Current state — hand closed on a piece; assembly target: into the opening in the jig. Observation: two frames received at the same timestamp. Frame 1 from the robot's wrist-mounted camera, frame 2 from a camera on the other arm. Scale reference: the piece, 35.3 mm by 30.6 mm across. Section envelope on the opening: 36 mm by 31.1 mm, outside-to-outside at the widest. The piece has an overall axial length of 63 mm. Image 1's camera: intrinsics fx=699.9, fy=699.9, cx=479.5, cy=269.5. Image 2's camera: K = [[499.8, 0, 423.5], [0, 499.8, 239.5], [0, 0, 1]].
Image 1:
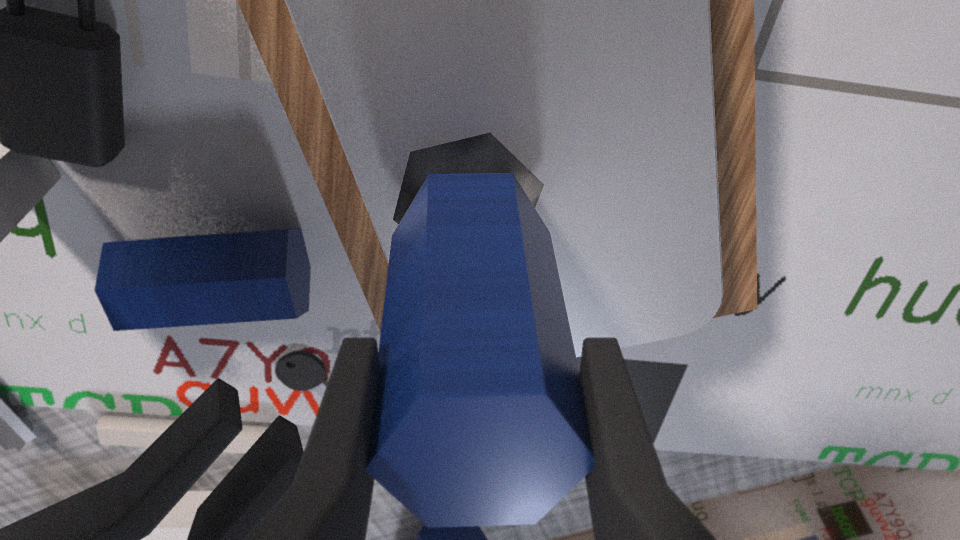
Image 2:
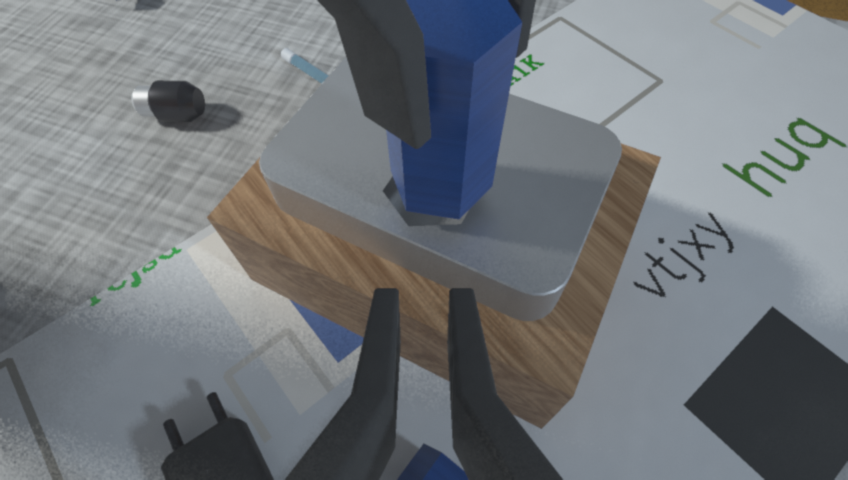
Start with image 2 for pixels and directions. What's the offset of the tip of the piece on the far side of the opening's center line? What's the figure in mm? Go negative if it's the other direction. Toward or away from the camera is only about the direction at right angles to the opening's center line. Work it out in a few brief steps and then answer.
Image 2: tip at (440, 178), opening at (432, 188)
Image 1: tip at (471, 233), opening at (467, 202)
Let g be the gap along the axis, d the offset away from image 2's camera, and s the offset to the right in image 2
s ≈ 3.0 mm
In image 2 it looks 3.5 mm out along the axis: 0.6 g + 0.8 d - 0.01 s = 3.5
In image 1 it looks 7.1 mm out along the axis: 0.5 g - 0.54 d + 0.68 s = 7.1
Solving: g = 8.2 mm, d = -1.8 mm
Final answer: -1.8

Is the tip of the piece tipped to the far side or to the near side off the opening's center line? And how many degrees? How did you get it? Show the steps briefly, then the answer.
If it were straight, the piece would be seen about 38° from end-on
It's seen about 37° from end-on
Its tail end leans 38 - 37 = 1° to the near side, so its tip points to the far side
Final answer: Far side, 1°

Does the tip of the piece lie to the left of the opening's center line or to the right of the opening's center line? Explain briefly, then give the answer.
Tip at (440, 178), opening at (432, 188)
Gap along the axis ≈ 8.2 mm
Pushed straight in, it lands at (440, 192)
Its miss has a component of 8.3 px right
Scale that way ≈ 2.8 px/mm
Offset = 8.3 / 2.8 = 3.0 mm
Final answer: Right

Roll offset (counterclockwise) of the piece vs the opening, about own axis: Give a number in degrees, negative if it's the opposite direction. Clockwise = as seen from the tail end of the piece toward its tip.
-14

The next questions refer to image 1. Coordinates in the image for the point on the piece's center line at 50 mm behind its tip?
(478, 401)

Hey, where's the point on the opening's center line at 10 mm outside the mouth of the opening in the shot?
(468, 225)

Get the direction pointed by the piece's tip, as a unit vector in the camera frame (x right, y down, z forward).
[-0.04, -0.60, 0.80]

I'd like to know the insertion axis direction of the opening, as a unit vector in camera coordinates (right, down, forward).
[-0.04, -0.58, 0.81]

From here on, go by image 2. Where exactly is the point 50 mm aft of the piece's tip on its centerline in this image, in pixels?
(444, 59)

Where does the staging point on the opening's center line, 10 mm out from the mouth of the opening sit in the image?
(432, 170)

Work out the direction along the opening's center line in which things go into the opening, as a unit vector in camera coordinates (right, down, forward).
[0.02, 0.51, 0.86]

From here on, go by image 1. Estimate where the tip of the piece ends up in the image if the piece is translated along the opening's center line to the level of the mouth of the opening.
(470, 214)
